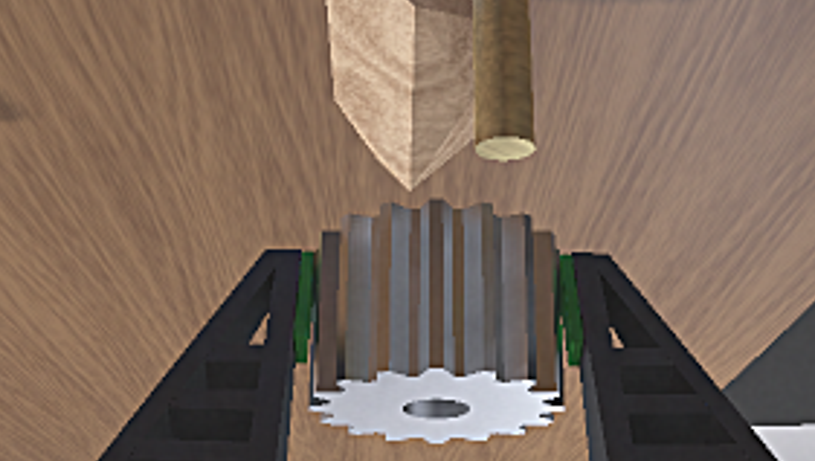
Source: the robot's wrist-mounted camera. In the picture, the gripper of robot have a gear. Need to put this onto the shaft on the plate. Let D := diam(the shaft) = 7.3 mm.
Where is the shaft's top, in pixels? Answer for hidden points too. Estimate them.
(504, 149)

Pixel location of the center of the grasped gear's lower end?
(436, 251)

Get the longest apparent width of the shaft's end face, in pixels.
60

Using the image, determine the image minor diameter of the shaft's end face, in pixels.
23

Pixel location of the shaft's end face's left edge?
(475, 149)

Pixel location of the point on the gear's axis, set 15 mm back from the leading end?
(436, 365)

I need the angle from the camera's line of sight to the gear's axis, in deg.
66.4

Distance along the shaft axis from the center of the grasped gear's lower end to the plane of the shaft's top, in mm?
10 mm

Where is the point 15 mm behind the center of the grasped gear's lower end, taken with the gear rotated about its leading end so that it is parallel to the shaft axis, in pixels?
(437, 368)

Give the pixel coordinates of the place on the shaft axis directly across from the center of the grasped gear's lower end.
(506, 225)

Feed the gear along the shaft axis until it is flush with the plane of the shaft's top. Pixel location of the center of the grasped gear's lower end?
(436, 178)

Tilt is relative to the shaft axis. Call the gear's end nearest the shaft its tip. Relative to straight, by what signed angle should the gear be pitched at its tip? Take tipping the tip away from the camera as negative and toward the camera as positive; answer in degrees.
+5.4°

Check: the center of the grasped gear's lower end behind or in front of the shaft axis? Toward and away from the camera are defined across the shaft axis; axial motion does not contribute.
Behind

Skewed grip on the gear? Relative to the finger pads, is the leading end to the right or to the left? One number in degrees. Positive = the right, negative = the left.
0.0
